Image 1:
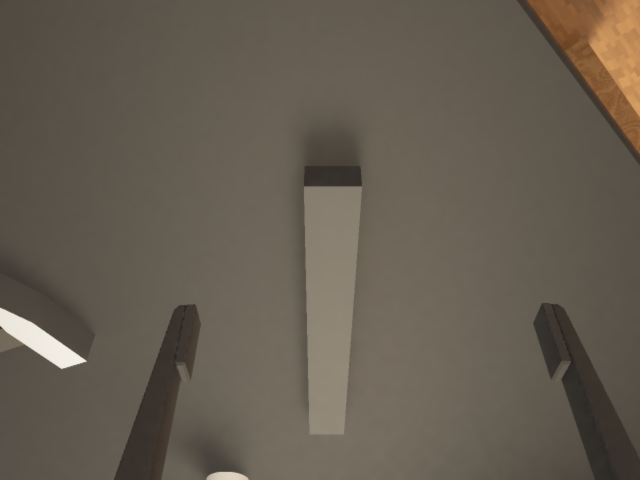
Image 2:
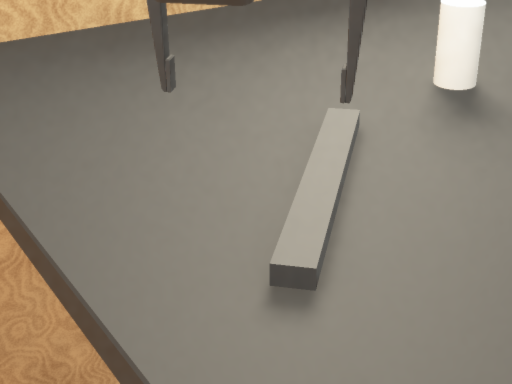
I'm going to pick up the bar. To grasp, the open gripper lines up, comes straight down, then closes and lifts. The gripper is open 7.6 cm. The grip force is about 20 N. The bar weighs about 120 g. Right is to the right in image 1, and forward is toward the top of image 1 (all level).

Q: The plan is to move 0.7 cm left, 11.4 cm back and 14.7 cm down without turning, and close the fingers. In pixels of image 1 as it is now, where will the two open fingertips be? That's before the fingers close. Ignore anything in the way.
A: (258, 222) and (396, 222)

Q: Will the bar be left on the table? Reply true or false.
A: false

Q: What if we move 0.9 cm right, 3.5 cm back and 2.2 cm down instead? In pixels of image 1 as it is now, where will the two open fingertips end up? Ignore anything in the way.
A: (259, 324) and (516, 324)

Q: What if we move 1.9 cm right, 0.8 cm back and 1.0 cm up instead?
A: (281, 369) and (622, 368)

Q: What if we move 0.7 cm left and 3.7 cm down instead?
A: (193, 203) and (474, 202)

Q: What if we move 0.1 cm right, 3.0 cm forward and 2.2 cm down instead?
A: (195, 147) and (550, 145)

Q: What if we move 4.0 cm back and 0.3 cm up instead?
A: (219, 411) and (499, 410)

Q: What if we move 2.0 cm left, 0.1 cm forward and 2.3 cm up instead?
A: (76, 406) and (465, 405)
